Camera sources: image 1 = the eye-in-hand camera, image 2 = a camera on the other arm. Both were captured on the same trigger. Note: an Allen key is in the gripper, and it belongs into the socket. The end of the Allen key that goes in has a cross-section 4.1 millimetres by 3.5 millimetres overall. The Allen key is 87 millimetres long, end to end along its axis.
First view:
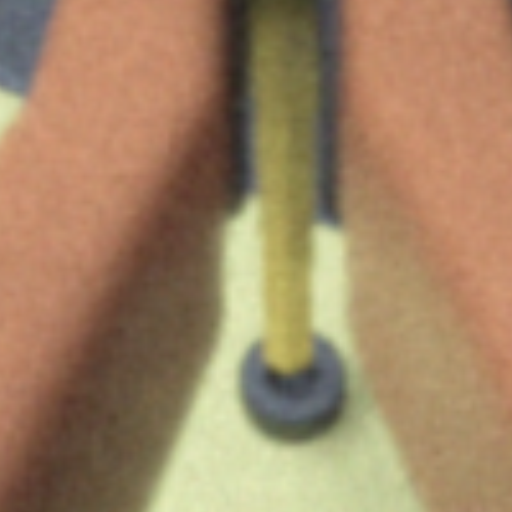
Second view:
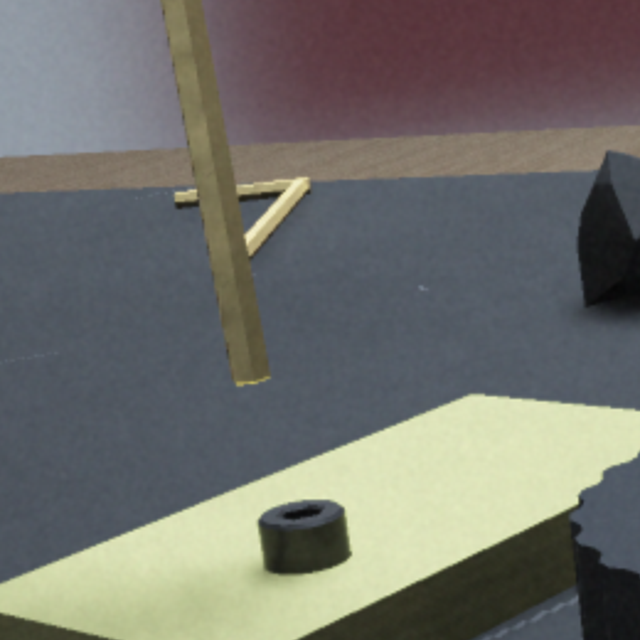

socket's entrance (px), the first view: (292, 373)
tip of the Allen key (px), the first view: (288, 348)
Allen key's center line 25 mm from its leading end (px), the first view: (286, 217)
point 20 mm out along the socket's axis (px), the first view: (294, 272)
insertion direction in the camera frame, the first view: [0.00, 0.58, 0.82]
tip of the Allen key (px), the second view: (251, 380)
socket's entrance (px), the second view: (300, 511)
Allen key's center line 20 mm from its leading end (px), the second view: (213, 172)
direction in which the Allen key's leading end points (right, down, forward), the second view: [0.16, 0.95, 0.25]
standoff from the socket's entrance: 13.2 mm
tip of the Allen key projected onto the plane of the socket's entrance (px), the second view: (271, 511)
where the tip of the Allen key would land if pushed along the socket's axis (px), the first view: (287, 410)

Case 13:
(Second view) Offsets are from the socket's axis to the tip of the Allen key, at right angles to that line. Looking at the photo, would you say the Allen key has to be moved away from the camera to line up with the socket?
No

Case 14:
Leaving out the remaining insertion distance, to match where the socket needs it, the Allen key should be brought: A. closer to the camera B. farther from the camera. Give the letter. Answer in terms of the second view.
A

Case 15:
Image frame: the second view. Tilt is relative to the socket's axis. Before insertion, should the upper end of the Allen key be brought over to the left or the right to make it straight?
right

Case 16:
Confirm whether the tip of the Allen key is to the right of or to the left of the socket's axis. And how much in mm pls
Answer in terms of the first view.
0.4 mm left
